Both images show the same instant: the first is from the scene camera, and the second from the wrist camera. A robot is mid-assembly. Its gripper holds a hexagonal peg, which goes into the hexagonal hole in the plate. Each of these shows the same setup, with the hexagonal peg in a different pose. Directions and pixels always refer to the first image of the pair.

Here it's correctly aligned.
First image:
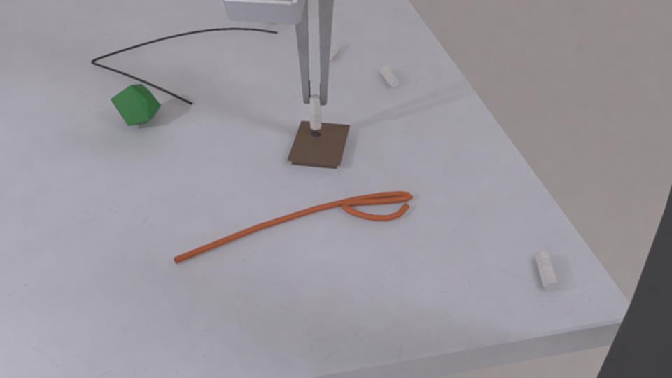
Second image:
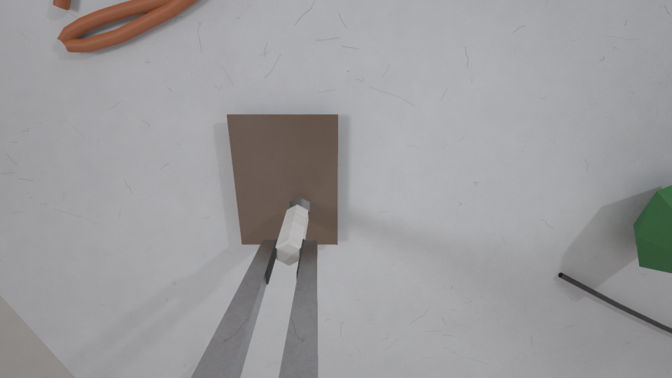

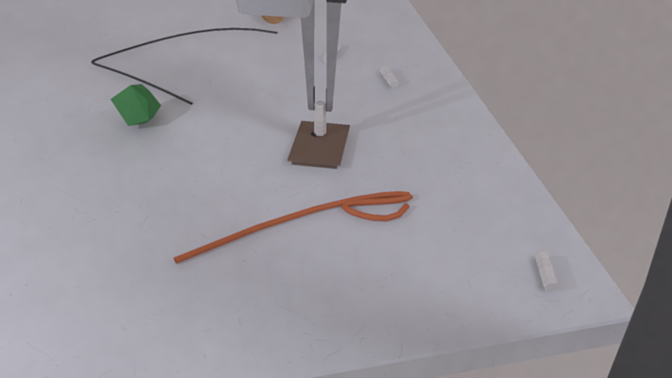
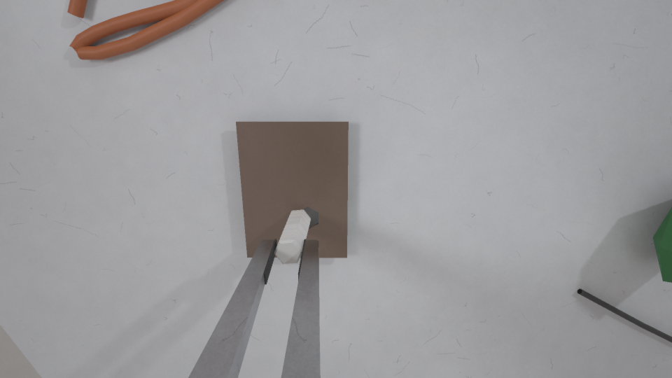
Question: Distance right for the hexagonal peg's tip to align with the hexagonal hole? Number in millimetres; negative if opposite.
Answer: -4
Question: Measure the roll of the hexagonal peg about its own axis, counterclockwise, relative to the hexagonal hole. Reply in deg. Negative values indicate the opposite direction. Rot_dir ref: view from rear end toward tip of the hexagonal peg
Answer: -24
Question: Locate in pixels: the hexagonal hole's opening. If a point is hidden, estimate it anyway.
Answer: (316, 133)
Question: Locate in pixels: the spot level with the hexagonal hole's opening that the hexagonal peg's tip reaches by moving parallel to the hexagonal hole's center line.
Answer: (320, 134)

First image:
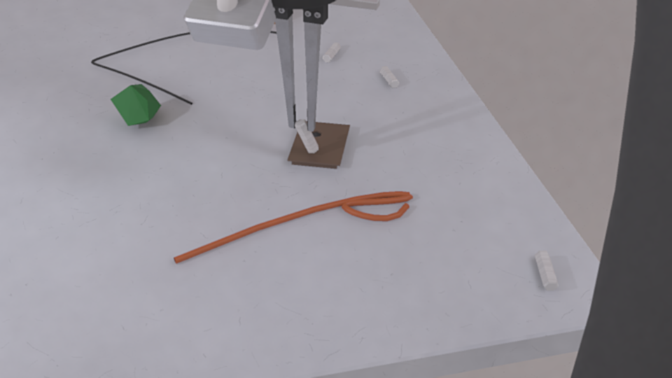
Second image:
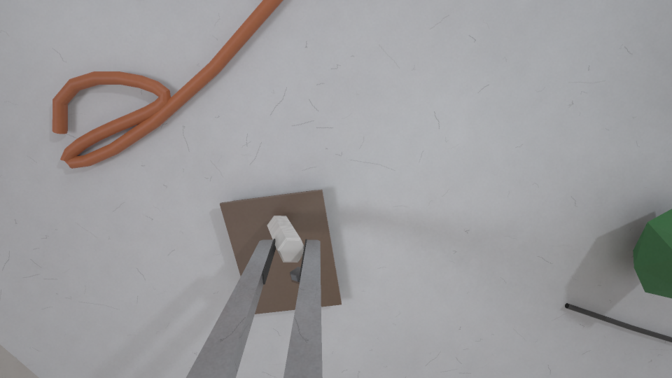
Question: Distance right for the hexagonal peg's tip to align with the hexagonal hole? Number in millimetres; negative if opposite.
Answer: 3
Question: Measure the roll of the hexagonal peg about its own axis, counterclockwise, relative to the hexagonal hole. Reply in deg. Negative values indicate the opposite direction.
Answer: 13
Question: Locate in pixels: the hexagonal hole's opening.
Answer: (316, 133)
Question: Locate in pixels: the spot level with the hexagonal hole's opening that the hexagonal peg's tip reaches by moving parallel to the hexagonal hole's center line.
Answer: (313, 153)

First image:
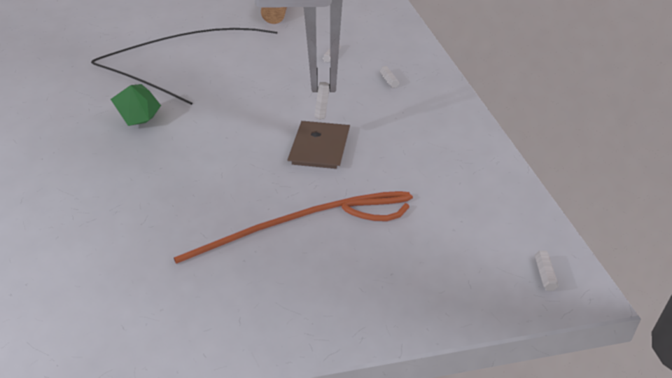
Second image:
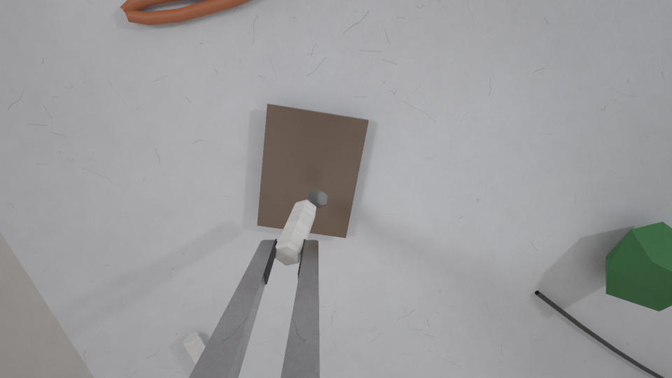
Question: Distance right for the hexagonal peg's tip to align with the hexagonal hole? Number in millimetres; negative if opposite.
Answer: -4
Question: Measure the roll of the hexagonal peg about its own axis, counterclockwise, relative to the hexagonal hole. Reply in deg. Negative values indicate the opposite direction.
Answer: 0
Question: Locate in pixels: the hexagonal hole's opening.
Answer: (316, 133)
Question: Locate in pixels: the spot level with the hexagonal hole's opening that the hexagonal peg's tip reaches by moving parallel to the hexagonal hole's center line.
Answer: (320, 136)

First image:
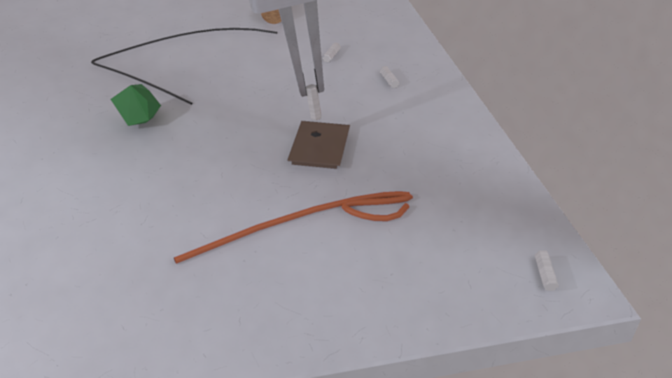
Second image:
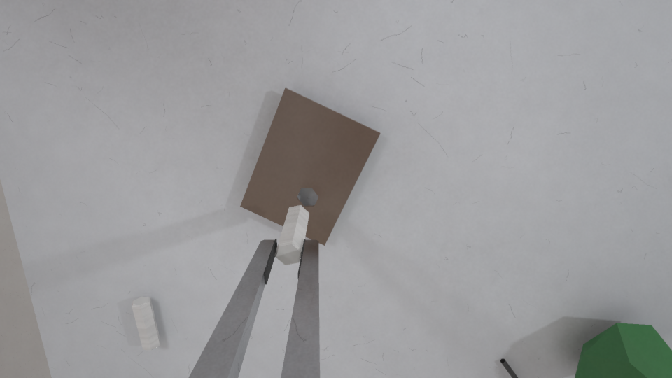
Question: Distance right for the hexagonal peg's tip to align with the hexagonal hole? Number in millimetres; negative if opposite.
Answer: -1
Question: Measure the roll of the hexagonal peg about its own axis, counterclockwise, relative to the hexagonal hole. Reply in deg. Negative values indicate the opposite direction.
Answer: 6
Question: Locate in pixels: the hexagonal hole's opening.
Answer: (316, 133)
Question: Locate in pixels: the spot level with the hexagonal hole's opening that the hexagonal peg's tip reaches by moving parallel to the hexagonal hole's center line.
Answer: (316, 132)
